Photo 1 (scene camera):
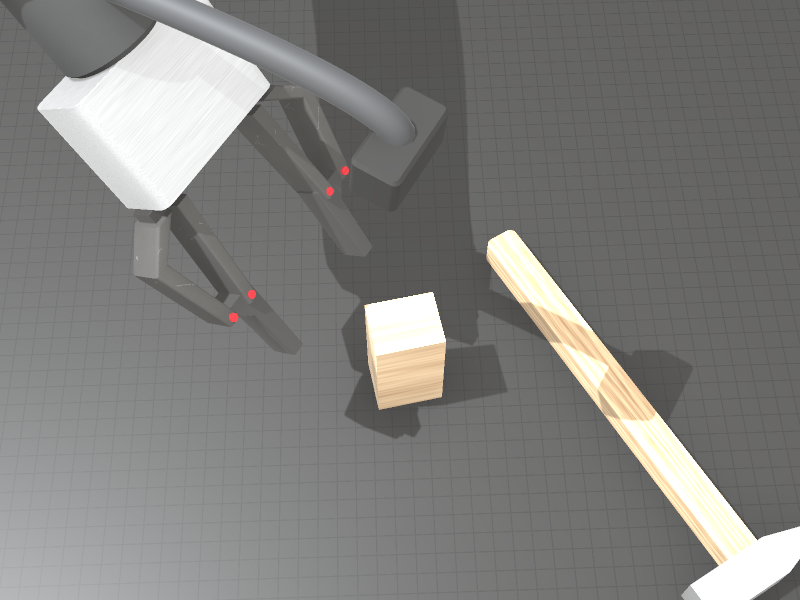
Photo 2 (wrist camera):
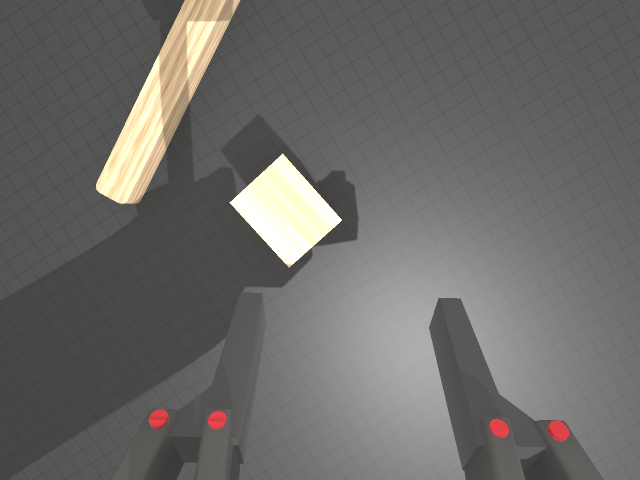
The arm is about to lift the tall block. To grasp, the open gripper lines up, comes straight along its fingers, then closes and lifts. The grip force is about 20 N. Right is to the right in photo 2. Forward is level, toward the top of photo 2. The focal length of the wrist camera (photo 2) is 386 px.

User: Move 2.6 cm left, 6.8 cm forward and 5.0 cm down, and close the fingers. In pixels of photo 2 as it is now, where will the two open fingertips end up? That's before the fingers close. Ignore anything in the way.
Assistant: (224, 139) and (353, 142)

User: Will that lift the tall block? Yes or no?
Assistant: No

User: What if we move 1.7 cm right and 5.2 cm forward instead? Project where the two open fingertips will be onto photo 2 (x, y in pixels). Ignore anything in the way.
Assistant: (311, 163) and (487, 168)

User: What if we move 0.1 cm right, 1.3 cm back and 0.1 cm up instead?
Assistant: (267, 346) and (436, 351)

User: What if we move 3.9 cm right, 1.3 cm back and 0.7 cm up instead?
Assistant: (375, 351) and (552, 356)

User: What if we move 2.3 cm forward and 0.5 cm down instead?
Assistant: (265, 244) and (431, 248)

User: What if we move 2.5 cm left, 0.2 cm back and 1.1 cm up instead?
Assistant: (183, 322) and (366, 327)

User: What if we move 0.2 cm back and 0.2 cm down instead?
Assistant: (265, 311) and (431, 316)

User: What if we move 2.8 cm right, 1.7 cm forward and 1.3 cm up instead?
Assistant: (344, 269) and (534, 274)

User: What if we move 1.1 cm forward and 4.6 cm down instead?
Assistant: (278, 260) and (407, 263)
